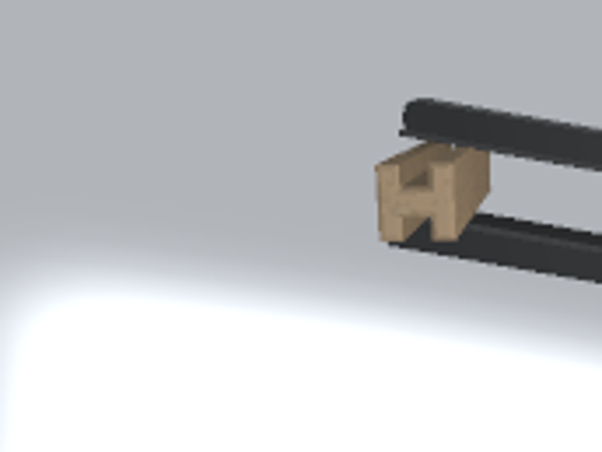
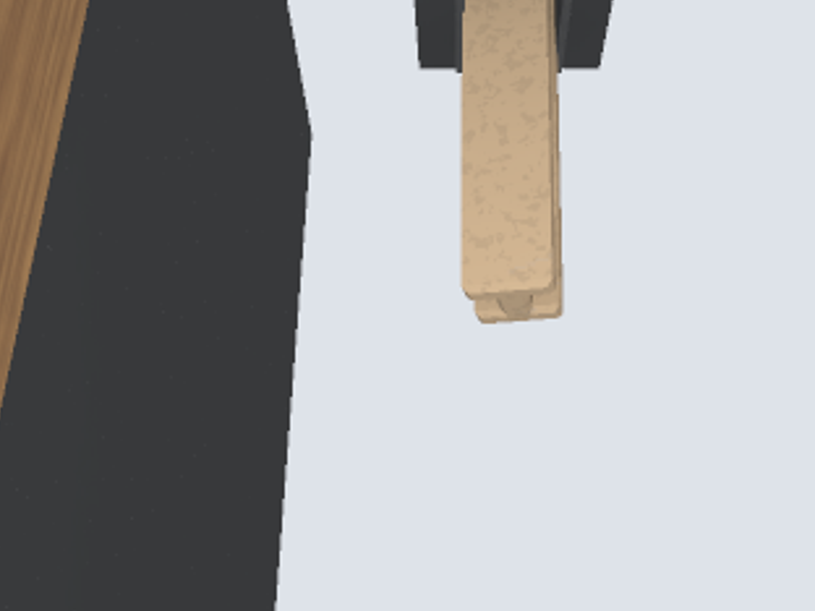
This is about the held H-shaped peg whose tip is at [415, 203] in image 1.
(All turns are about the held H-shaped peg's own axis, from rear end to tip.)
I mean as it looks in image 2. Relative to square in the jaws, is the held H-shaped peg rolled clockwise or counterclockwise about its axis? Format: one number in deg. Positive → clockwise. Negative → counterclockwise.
-12

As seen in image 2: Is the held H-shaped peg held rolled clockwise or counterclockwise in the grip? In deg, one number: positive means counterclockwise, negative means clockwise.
12
